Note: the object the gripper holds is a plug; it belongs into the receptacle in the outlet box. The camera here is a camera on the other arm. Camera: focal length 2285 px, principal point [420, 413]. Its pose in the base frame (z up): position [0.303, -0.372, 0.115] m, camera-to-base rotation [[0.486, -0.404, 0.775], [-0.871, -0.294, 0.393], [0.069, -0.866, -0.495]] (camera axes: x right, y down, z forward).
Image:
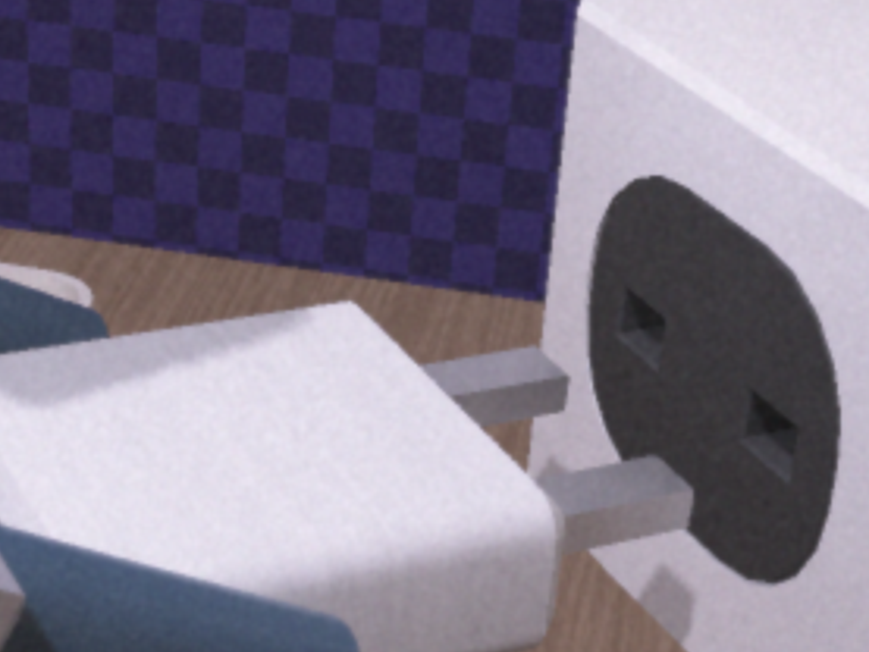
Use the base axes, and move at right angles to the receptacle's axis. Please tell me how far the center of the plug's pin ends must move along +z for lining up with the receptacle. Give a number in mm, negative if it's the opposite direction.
4
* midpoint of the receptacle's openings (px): [701, 378]
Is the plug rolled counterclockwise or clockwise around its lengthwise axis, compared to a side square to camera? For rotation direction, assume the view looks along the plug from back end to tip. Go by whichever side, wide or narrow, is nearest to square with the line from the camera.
clockwise
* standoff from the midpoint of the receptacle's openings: 9 mm
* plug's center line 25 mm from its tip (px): [371, 477]
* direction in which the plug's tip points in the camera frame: [0.89, -0.16, 0.43]
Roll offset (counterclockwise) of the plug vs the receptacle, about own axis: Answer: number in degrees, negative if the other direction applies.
0
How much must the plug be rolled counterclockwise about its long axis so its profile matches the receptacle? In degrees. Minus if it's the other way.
0
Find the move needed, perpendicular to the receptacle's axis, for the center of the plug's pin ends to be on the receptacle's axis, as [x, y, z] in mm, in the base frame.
[0.1, 0.1, 3.9]
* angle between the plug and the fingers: 28 degrees
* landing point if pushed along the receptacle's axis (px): [696, 414]
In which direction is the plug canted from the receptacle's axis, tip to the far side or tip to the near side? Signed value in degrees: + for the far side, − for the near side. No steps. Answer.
0
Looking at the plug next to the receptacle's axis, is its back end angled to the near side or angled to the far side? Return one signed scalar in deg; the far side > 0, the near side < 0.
0
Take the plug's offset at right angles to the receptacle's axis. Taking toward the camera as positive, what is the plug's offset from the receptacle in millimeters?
-2 mm
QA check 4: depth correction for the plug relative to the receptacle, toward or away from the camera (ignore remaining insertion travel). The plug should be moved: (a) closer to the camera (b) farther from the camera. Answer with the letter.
a
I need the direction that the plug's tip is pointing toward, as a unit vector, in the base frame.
[0.83, -0.56, -0.01]
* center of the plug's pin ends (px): [612, 431]
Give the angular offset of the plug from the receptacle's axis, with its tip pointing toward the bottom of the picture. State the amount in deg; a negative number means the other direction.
1
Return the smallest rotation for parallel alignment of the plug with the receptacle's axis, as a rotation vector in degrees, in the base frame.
[0, -1, 0]
